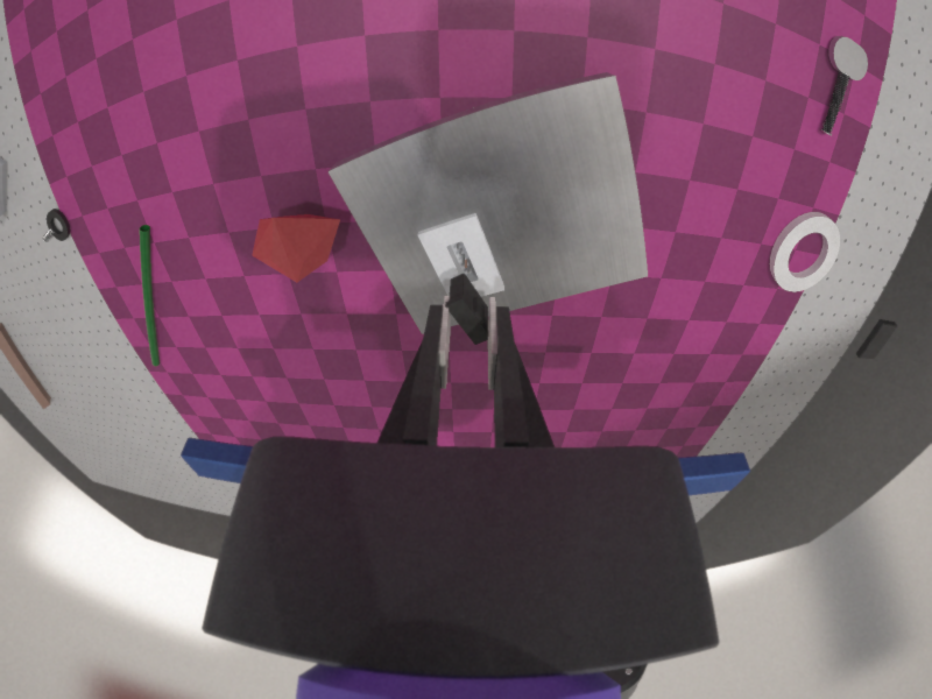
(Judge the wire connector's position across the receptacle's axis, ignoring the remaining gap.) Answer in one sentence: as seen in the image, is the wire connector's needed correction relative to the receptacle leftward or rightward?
Its needed correction is leftward.
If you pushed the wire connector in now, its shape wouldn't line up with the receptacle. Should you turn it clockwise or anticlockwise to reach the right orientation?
Turn it clockwise.
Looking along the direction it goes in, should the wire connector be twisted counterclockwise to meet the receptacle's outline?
No.
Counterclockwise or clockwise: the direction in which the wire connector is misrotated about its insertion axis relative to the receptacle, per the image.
counterclockwise
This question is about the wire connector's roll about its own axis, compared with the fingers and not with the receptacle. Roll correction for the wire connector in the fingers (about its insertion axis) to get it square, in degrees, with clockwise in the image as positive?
31°
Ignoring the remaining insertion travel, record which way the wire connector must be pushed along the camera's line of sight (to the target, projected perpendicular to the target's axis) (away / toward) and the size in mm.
Toward, 4.0 mm
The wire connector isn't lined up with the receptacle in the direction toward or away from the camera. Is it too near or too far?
Too far
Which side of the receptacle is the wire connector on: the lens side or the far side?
the far side
